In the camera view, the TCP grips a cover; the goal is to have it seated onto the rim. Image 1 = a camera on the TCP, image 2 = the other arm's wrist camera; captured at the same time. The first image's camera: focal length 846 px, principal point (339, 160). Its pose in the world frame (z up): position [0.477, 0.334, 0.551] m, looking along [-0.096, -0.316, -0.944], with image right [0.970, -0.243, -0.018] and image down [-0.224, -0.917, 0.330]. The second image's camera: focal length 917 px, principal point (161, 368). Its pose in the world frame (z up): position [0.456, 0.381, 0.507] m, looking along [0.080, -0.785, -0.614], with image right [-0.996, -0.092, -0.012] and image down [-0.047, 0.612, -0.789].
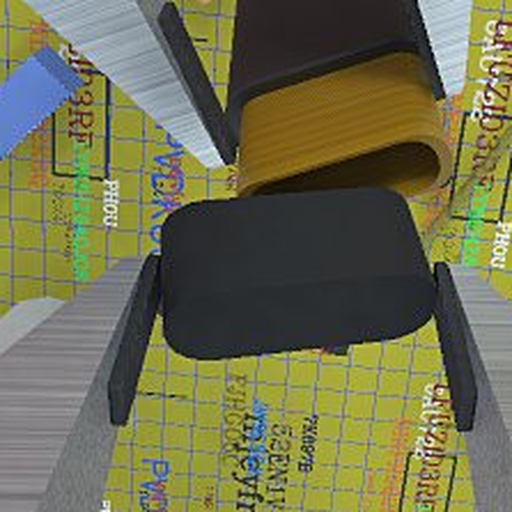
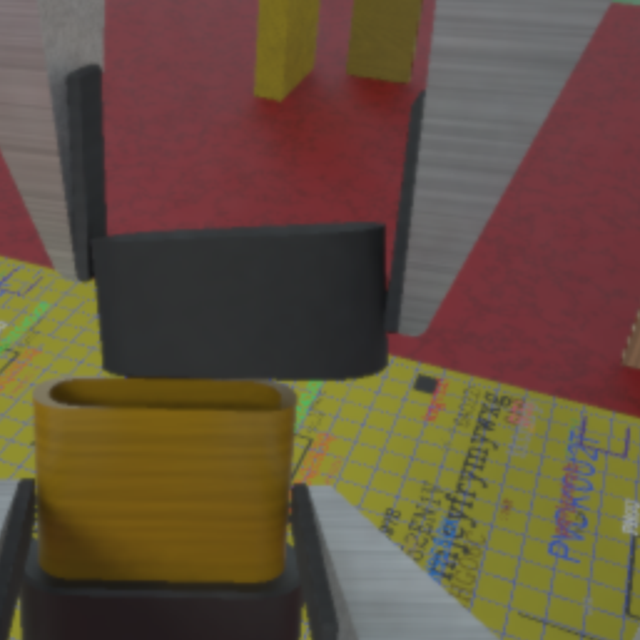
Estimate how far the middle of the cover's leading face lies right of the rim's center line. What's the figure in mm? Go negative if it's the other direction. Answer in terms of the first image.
-8.7

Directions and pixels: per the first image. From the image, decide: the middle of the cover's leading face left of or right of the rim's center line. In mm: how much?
left, 8.7 mm

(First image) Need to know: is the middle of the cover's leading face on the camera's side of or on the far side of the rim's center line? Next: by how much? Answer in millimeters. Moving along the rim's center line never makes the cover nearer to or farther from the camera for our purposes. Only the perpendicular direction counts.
far side, 4.4 mm

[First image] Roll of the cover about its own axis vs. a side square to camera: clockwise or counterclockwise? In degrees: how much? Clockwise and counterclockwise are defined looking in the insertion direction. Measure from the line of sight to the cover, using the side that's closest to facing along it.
clockwise, 9 degrees

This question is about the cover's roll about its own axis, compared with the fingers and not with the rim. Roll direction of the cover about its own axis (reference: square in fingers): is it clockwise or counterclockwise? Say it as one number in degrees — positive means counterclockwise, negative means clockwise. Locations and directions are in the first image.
-1

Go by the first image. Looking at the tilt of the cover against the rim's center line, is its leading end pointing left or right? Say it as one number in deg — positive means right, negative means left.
-7

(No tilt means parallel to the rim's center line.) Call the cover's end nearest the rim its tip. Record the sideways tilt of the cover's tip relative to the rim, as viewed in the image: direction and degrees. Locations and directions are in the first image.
Left, 7°

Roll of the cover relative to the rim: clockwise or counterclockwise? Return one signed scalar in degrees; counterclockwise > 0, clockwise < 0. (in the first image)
-22

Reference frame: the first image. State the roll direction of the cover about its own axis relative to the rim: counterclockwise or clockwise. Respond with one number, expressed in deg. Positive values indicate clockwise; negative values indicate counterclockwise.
+22

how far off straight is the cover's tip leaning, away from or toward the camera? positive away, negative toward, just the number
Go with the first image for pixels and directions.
-6°

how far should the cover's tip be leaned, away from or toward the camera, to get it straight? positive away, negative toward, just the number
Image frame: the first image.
+6°
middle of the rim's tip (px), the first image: (343, 187)
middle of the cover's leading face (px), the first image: (287, 227)
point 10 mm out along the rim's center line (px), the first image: (347, 230)
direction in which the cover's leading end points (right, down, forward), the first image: [-0.18, -0.66, 0.73]
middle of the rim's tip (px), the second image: (165, 393)
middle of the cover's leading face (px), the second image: (239, 366)
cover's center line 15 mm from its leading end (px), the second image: (233, 250)
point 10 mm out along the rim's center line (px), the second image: (166, 319)
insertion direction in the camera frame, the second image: [-0.02, 0.94, 0.35]
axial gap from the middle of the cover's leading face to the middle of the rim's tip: 3.3 mm
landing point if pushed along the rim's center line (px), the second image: (238, 389)
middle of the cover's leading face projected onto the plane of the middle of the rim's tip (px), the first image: (287, 212)

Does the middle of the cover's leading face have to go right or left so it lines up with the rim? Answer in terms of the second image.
left

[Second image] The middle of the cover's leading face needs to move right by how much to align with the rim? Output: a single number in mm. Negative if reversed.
-9.6

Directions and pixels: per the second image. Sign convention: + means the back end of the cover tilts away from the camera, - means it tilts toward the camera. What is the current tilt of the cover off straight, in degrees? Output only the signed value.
+8
